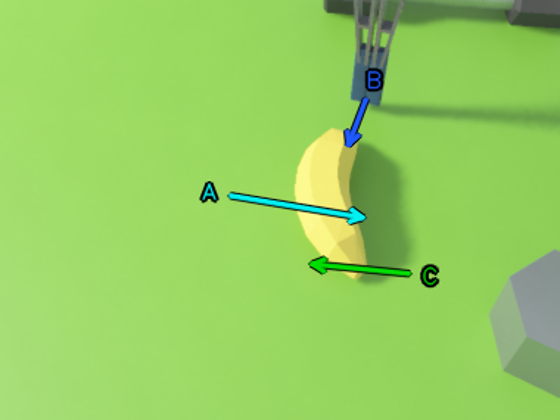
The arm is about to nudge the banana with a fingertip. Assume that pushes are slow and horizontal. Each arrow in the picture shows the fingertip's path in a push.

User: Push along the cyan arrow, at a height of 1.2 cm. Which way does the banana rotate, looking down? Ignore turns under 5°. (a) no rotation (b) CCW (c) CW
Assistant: b
